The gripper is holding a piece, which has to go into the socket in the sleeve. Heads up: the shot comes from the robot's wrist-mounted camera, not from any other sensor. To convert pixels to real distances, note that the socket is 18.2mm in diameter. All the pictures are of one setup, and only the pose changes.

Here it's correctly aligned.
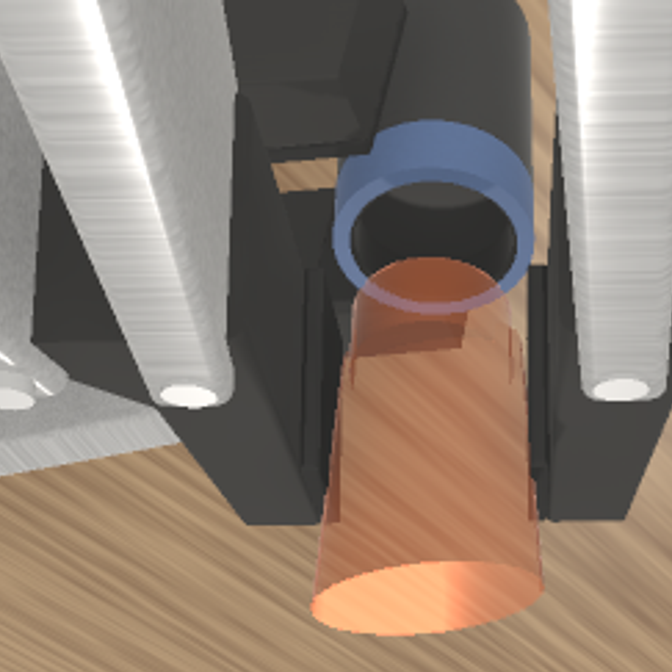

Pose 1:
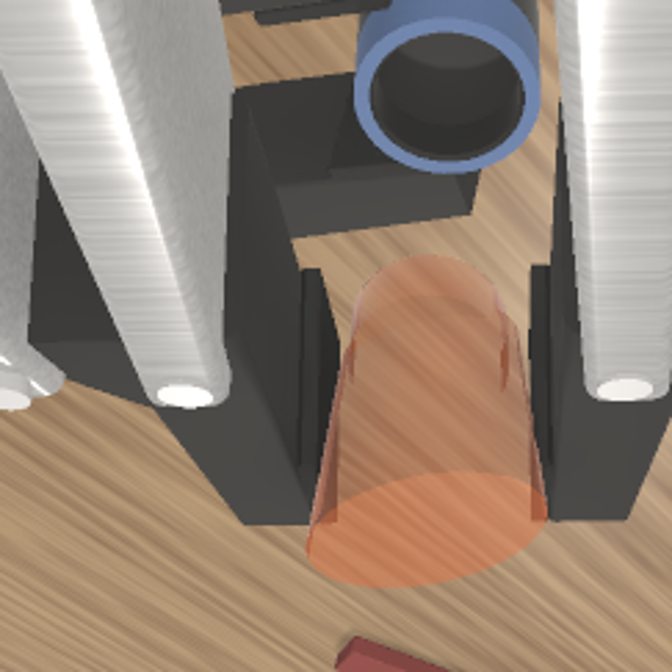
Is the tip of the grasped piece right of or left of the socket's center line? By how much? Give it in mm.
left, 1.5 mm

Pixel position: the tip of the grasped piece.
(429, 321)

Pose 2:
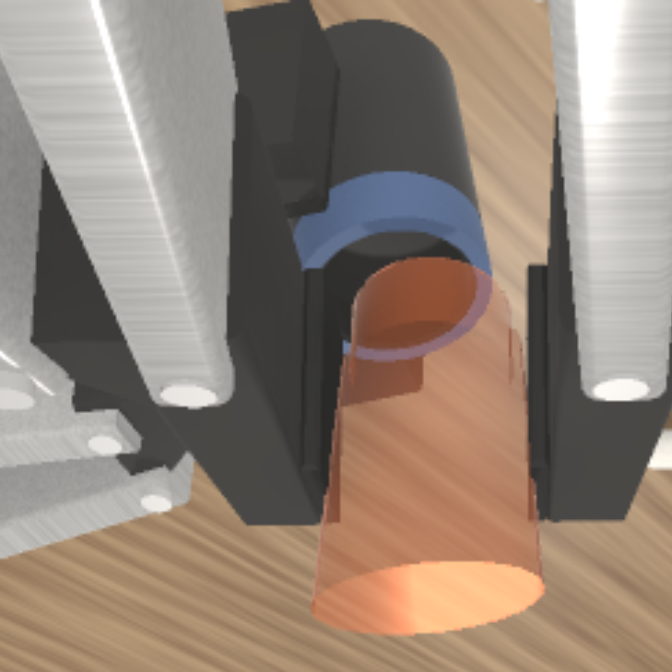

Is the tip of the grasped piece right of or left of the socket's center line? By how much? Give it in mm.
right, 3.9 mm

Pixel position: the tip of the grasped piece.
(432, 311)

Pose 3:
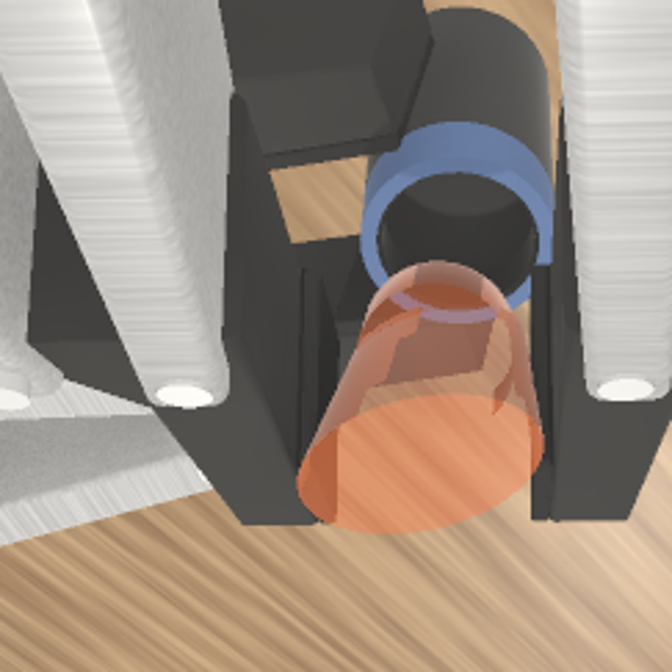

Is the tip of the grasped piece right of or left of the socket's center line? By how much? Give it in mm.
left, 1.8 mm

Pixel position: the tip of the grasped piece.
(440, 335)

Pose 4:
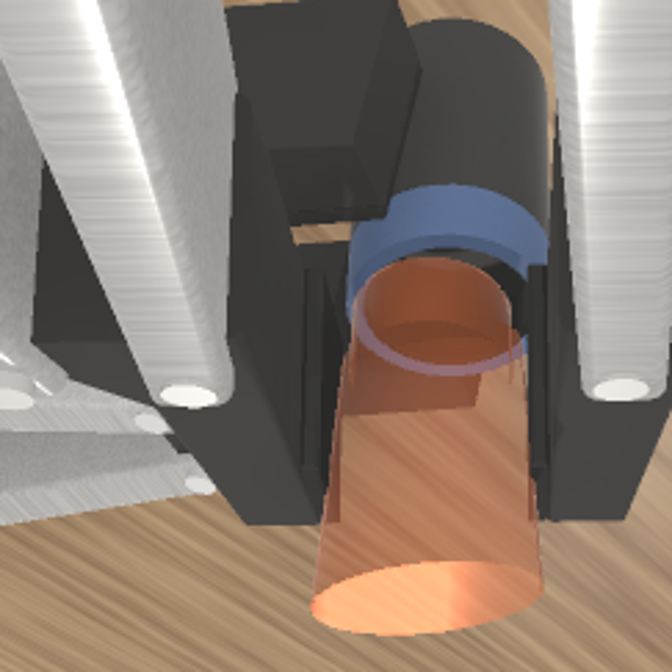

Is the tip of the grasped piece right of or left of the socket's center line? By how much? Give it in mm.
left, 1.9 mm

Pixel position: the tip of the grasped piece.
(432, 311)

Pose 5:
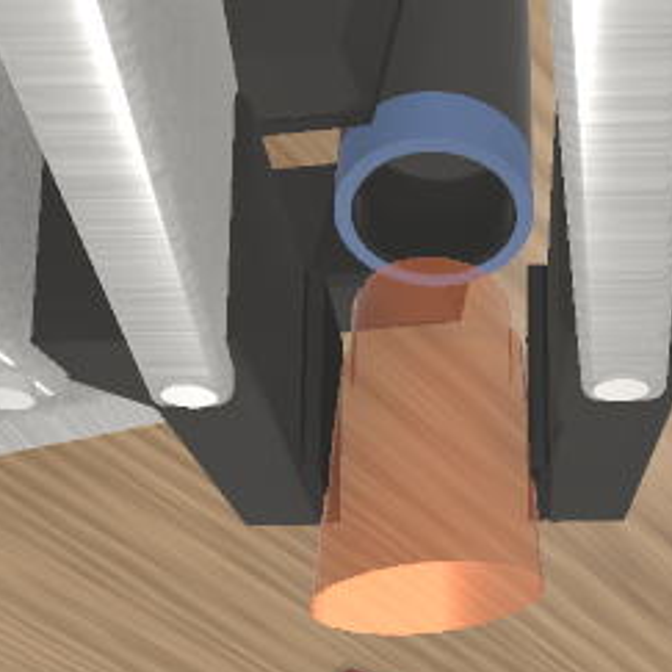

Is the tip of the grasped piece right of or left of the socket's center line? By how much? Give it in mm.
right, 0.1 mm

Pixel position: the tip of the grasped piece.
(432, 311)
